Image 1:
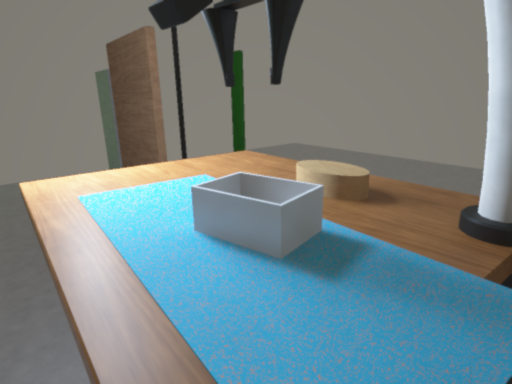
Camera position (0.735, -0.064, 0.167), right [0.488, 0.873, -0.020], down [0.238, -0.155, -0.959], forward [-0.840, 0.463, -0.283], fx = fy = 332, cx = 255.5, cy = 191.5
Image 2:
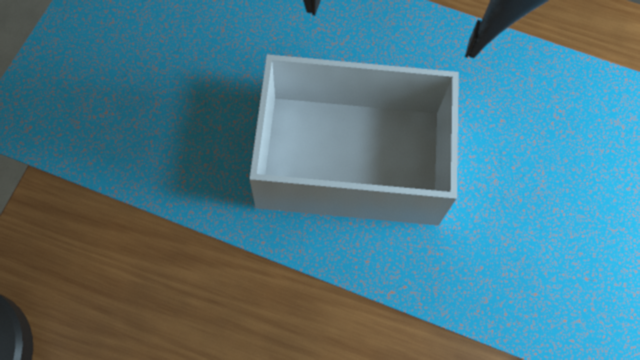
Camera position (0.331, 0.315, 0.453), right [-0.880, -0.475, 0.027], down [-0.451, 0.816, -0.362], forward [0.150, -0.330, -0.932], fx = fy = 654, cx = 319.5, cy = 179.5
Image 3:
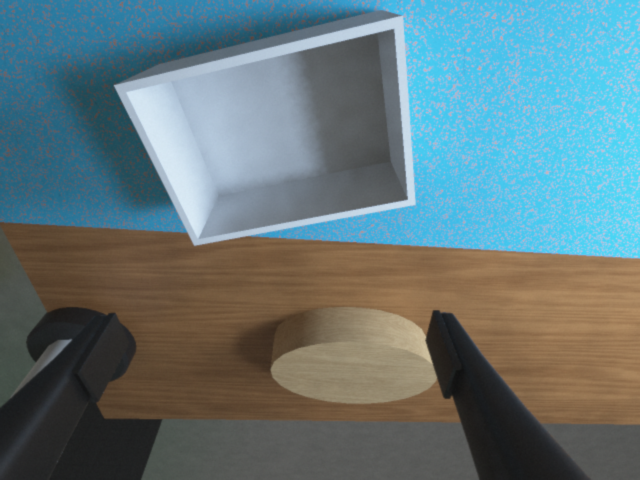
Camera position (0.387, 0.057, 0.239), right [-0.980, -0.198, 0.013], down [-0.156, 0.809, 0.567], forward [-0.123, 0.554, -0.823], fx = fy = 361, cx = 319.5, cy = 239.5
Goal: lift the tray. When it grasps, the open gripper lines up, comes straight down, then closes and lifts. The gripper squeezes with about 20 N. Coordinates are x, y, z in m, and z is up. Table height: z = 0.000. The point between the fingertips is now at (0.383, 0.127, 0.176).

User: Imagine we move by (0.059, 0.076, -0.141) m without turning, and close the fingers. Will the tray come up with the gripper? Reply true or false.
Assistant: false

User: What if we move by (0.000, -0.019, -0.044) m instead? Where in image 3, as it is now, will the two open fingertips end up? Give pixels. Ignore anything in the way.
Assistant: (176, 184) and (414, 184)

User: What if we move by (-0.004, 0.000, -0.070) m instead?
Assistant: (208, 198) and (394, 198)

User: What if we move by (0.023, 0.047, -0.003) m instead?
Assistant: (68, 408) and (306, 406)

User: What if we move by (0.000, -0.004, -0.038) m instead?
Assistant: (171, 233) and (403, 232)

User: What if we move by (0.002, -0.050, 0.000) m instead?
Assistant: (81, 134) and (519, 133)

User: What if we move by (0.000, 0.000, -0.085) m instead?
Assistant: (206, 180) and (378, 180)

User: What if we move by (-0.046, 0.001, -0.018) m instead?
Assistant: (303, 305) and (550, 303)
